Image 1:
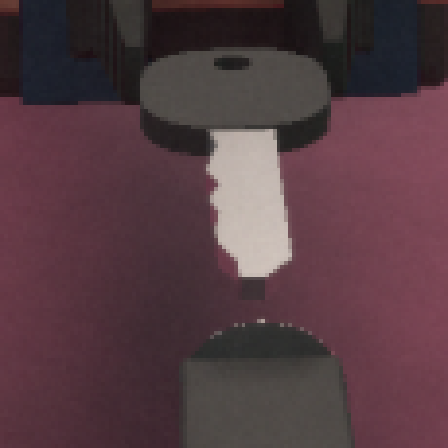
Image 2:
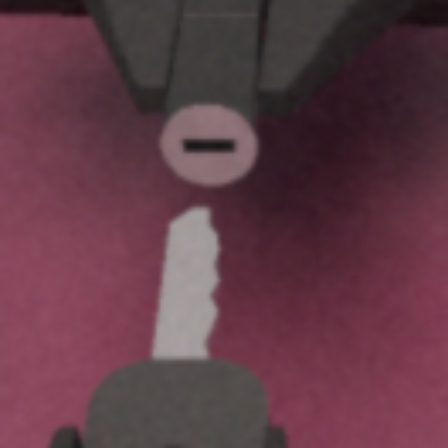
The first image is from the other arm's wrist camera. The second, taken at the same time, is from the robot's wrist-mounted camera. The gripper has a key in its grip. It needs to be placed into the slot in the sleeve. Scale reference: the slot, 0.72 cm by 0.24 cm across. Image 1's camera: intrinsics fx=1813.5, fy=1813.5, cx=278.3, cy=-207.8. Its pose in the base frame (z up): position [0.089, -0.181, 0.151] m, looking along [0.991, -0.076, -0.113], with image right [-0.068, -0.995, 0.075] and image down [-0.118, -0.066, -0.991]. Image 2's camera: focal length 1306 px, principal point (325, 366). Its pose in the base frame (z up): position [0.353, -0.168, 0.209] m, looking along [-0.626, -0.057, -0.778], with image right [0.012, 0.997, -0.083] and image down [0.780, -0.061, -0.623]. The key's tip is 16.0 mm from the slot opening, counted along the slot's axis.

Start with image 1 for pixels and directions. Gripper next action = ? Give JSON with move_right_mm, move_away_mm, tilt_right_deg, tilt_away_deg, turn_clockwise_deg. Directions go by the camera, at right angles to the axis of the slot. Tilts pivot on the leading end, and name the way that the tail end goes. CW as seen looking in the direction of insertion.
{"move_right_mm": -0.1, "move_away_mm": 0.0, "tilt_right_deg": 0, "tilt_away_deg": 0, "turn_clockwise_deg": 0}
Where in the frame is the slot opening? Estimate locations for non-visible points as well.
(260, 400)
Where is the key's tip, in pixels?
(252, 288)
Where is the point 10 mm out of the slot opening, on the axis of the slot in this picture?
(254, 327)
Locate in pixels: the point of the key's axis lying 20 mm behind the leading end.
(242, 178)
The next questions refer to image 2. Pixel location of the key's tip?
(200, 216)
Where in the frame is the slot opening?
(209, 145)
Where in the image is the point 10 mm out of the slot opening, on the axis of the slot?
(204, 188)
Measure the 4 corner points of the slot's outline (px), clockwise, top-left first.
(182, 138), (235, 138), (235, 153), (183, 153)
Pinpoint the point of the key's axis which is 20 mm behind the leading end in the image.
(189, 319)
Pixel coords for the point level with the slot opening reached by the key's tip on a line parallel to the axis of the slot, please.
(208, 145)
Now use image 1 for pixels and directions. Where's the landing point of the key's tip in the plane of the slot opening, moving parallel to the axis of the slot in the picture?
(261, 400)
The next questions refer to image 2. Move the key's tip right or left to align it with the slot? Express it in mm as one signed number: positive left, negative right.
-0.1
